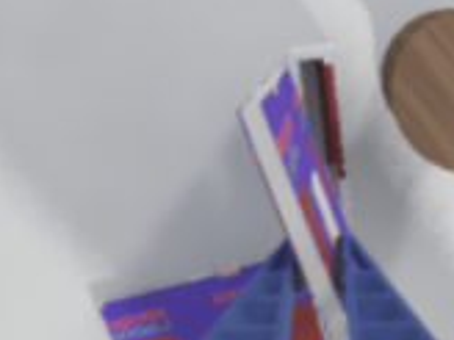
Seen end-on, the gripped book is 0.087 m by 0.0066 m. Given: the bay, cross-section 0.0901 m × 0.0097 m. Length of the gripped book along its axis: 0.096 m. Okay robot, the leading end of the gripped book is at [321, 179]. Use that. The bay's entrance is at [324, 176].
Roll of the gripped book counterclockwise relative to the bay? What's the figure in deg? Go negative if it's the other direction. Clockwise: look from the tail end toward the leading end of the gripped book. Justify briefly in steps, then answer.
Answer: Across its leading end, its midline runs from [314, 181] to [328, 176]
Matched to the bay, that would run from [314, 180] to [328, 178]
So it's rolled about 13° counterclockwise
Answer: 13

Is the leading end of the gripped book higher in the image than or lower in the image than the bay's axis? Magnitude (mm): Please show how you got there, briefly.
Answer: Leading end at [321, 179], bay at [324, 176]
Gap along the axis ≈ 3.6 mm
Pushed straight in, it lands at [321, 177]
Its miss has a component of 0.1 px down in the image
Scale that way ≈ 2.56 px/mm
Offset = 0.1 / 2.56 = 0.0 mm
Answer: 0.0 mm

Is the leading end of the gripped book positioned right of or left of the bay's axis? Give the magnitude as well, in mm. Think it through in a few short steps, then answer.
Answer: Leading end at [321, 179], bay at [324, 176]
Gap along the axis ≈ 3.6 mm
Pushed straight in, it lands at [321, 177]
Its miss has a component of 3.4 px left
Scale that way ≈ 2.64 px/mm
Offset = 3.4 / 2.64 = 1.3 mm
Answer: left, 1.3 mm

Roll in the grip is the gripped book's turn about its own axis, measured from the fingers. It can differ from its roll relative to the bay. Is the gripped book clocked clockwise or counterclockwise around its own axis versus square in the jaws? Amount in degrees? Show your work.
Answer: Across its leading end, its midline runs from [314, 181] to [328, 176]
Square in the fingers, that would run from [314, 179] to [328, 179]
So it's rolled about 19° counterclockwise
Answer: counterclockwise, 19°

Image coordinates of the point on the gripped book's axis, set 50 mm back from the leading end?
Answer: [319, 219]

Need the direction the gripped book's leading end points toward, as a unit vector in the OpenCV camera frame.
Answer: [-0.05, -0.22, 0.97]

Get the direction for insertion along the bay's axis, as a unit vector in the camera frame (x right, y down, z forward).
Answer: [-0.05, -0.22, 0.97]

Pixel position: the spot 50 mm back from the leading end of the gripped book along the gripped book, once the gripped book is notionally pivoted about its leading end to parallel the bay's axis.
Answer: [319, 219]

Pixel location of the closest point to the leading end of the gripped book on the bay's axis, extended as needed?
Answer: [324, 179]
